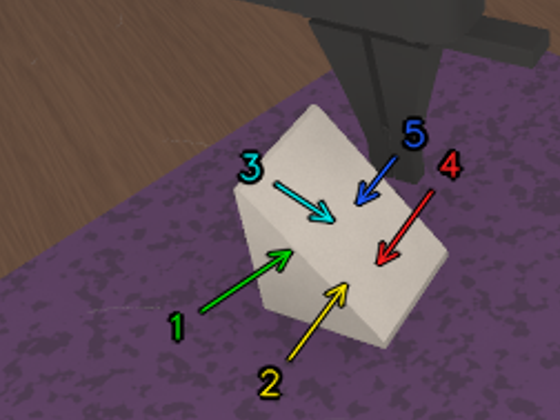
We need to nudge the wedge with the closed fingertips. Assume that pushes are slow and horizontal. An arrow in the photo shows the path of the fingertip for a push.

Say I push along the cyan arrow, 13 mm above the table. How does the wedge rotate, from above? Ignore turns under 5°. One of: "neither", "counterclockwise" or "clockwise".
clockwise
